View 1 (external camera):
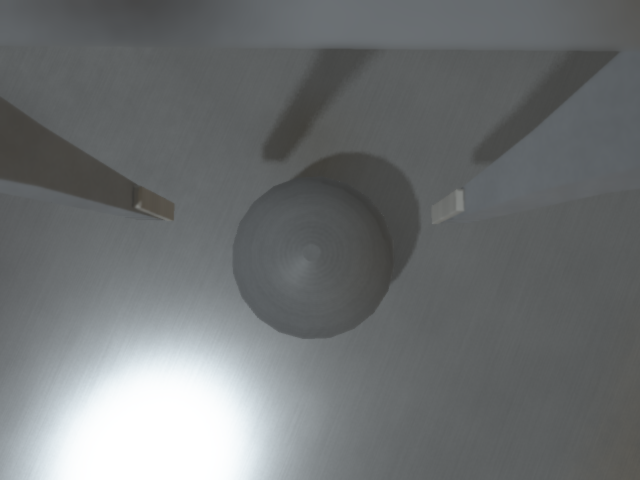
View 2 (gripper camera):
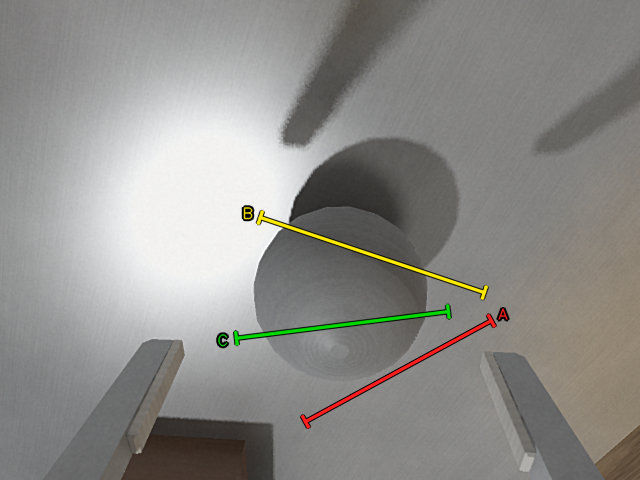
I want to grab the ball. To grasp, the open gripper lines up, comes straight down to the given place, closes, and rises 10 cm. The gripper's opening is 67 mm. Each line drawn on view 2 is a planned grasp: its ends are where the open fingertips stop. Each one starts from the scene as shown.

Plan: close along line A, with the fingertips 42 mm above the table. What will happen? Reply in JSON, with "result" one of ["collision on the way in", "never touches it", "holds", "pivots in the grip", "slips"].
{"result": "never touches it"}

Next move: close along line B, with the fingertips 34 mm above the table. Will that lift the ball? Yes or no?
No
